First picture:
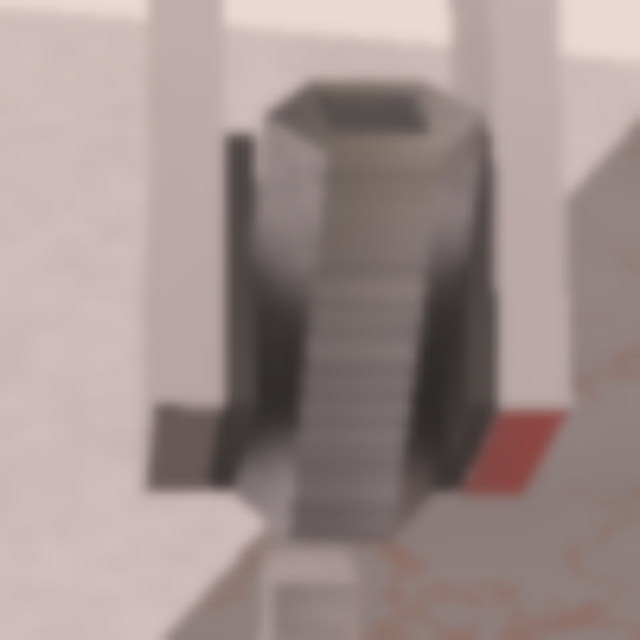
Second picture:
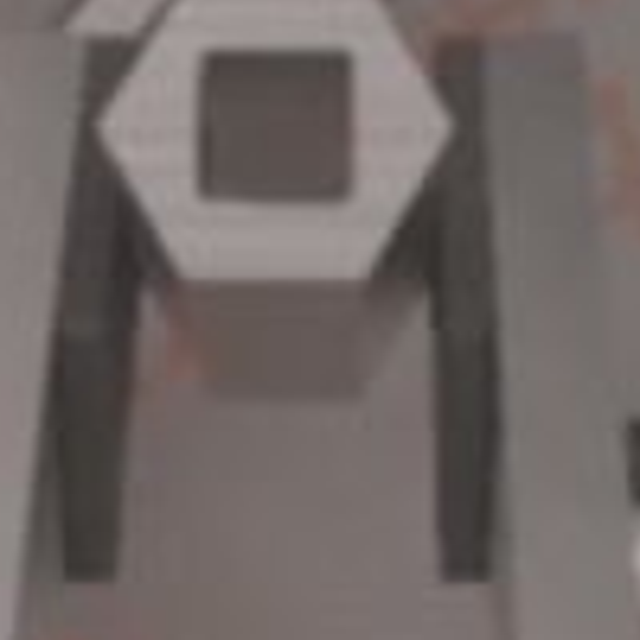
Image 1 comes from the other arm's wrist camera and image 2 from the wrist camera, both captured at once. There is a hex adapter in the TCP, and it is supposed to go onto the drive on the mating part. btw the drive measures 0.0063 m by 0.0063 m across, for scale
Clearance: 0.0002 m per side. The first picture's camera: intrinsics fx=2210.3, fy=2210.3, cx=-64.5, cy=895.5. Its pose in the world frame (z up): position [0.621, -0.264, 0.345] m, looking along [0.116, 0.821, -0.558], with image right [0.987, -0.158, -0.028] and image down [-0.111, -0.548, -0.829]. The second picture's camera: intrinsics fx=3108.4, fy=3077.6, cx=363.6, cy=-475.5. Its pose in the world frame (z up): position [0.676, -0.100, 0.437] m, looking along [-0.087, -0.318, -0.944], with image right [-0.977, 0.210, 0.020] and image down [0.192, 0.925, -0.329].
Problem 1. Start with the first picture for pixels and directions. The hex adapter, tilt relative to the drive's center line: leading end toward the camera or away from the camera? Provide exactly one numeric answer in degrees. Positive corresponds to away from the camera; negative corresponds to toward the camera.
12

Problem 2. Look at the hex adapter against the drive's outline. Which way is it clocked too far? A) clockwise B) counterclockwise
A

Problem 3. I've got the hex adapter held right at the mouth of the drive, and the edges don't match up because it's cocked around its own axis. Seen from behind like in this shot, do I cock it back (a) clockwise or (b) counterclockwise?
b

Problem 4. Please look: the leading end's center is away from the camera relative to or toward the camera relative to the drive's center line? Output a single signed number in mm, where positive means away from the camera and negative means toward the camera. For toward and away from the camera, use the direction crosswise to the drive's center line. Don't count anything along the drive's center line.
3.1

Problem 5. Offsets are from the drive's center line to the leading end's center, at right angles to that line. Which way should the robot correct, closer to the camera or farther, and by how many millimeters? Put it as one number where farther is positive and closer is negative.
-3.1 mm
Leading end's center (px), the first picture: (332, 499)
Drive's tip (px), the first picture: (310, 567)
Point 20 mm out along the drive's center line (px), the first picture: (326, 299)
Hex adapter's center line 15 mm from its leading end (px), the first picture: (352, 314)
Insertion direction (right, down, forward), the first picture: [0.03, 0.88, 0.48]
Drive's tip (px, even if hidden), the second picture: (318, 218)
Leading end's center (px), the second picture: (286, 274)
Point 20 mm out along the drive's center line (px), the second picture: (322, 208)
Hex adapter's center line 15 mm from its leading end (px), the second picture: (281, 205)
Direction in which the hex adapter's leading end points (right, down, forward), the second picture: [-0.01, 0.44, 0.90]
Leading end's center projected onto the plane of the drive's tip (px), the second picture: (286, 275)
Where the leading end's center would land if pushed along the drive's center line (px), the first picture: (328, 554)
